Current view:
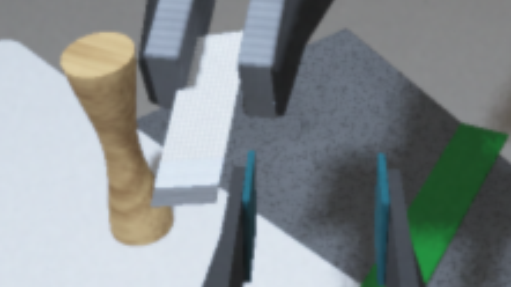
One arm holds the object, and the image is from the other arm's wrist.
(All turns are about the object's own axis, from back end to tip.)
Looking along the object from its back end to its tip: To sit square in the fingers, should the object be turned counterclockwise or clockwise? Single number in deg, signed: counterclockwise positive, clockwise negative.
19

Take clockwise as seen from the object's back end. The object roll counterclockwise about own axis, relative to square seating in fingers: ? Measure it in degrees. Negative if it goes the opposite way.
-19

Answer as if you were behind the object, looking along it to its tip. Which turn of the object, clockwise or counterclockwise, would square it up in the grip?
Counterclockwise
